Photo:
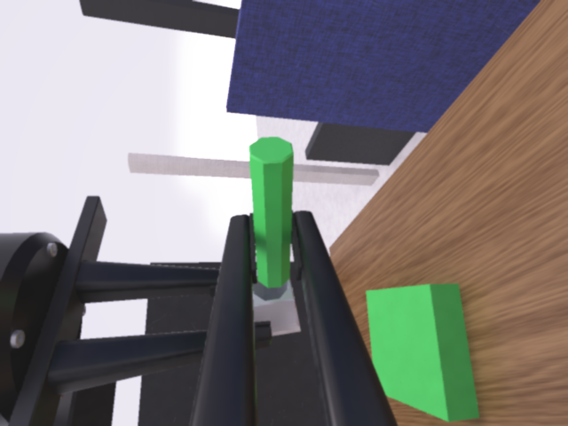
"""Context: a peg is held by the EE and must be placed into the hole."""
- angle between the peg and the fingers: 90 degrees
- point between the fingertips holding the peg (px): (271, 218)
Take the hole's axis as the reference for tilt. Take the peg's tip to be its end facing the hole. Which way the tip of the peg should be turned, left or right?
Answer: It should be turned to the right.
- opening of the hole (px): (270, 284)
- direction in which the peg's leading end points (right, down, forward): [-0.01, 0.71, 0.71]
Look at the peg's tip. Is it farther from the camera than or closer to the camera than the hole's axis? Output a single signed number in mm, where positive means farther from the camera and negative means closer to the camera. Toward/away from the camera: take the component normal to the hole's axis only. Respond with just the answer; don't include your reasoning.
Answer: 0.0
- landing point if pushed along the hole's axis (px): (274, 283)
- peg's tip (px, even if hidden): (273, 274)
